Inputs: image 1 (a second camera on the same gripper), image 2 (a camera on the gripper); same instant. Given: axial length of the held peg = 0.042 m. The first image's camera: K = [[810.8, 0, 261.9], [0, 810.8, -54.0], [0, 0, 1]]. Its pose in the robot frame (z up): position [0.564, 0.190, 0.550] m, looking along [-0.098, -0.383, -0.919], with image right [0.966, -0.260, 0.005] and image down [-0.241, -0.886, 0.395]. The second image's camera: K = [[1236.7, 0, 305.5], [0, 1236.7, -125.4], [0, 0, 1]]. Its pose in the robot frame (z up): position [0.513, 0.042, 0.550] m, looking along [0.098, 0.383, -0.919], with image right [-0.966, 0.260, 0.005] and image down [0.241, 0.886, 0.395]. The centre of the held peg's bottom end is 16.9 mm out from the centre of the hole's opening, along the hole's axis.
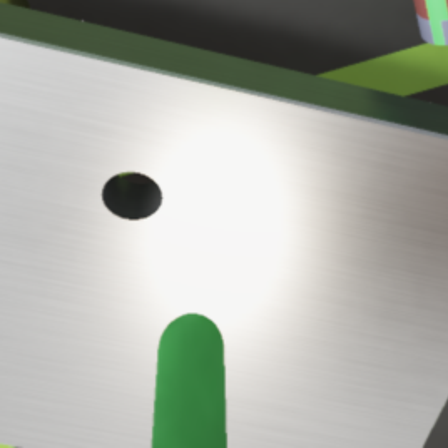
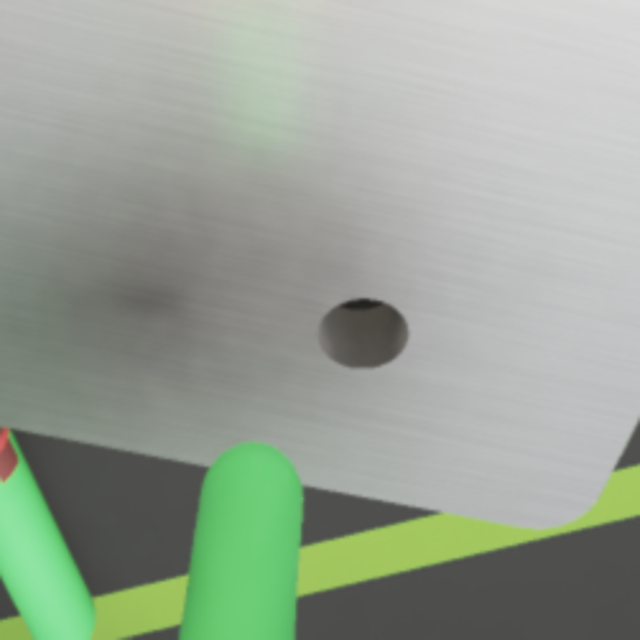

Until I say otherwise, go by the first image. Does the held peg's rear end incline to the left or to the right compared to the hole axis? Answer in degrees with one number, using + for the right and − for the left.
3

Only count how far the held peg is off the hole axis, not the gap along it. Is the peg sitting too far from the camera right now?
Yes

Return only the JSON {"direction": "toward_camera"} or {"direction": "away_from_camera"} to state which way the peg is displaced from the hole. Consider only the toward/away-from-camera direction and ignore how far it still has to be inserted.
{"direction": "away_from_camera"}

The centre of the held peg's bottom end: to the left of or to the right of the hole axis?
Right

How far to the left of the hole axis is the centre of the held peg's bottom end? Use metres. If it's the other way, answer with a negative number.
-0.0096
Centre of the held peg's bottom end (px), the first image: (191, 322)
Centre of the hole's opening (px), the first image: (132, 196)
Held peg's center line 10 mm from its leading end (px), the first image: (190, 400)
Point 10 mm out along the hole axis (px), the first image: (120, 251)
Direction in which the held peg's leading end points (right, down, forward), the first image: [-0.06, -0.39, 0.92]
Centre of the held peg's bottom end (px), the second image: (256, 456)
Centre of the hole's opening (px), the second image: (363, 334)
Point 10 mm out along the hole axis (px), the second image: (368, 422)
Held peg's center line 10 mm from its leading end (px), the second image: (243, 575)
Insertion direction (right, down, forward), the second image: [0.00, -0.40, 0.92]
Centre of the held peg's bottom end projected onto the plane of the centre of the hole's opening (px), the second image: (262, 299)
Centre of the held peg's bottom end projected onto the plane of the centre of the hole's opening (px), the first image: (201, 219)

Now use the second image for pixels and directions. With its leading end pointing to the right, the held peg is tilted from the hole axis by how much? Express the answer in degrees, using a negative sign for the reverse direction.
3
